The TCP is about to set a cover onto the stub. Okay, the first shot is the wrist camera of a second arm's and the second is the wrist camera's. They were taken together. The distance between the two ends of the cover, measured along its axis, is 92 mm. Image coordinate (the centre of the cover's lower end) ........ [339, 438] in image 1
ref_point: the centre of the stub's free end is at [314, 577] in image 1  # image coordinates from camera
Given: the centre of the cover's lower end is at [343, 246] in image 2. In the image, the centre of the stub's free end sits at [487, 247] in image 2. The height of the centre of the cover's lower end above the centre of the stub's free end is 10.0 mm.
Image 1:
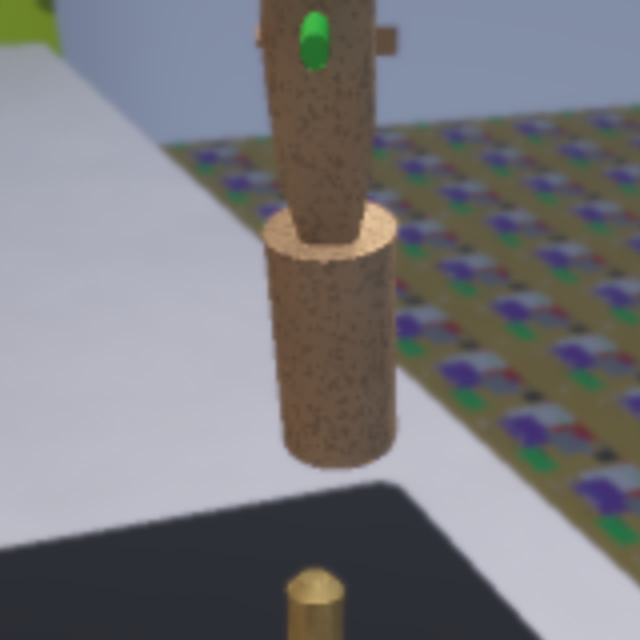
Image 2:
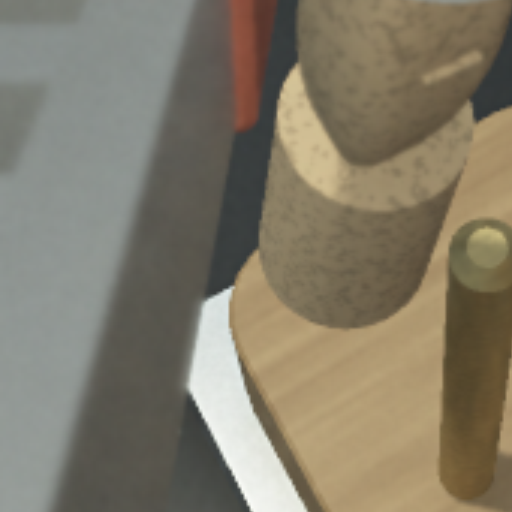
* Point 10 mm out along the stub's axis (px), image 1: [314, 487]
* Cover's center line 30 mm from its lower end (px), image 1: [323, 105]
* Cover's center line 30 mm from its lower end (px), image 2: [395, 43]
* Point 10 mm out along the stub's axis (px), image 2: [492, 195]
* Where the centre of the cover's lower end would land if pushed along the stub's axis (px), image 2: [348, 296]
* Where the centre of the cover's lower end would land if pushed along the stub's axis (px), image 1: [338, 525]
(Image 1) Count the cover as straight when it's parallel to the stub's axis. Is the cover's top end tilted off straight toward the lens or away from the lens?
Toward the lens, 7 degrees.
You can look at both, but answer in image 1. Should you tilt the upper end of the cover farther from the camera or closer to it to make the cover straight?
farther
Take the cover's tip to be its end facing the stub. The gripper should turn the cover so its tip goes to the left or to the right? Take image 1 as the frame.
So the tip goes to the left.
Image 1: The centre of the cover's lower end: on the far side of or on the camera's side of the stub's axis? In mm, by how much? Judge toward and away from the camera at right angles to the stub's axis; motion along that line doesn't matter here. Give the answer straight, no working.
Far side, 11.4 mm
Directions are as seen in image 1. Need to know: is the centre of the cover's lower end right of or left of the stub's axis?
Right
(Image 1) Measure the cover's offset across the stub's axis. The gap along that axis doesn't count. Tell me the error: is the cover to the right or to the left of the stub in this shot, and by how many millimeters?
To the right, 2.7 millimeters
